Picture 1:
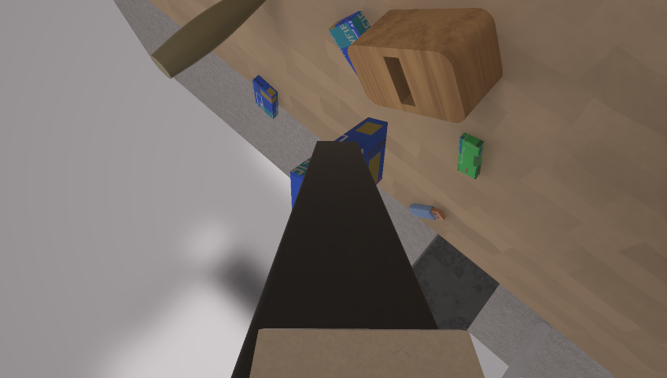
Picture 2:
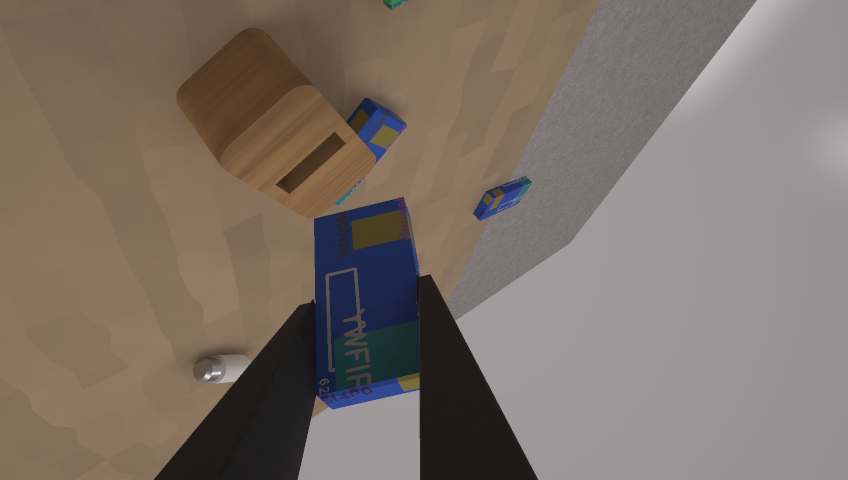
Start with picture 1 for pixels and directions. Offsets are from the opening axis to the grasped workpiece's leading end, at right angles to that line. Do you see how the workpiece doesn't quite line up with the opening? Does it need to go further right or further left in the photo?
It needs to go further left.

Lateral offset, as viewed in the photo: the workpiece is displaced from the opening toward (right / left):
Right

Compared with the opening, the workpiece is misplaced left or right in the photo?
Right

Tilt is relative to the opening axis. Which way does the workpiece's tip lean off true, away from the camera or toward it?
Away

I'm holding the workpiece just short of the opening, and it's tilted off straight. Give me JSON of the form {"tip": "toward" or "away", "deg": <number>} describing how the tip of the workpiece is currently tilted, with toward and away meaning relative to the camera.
{"tip": "away", "deg": 30.3}

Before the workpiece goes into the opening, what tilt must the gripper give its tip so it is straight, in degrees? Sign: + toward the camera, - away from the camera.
+30.3°

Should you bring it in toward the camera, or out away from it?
Out away from it

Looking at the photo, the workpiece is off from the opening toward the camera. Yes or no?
Yes

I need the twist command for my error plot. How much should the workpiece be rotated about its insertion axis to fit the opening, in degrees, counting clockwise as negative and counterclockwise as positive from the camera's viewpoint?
12.8°
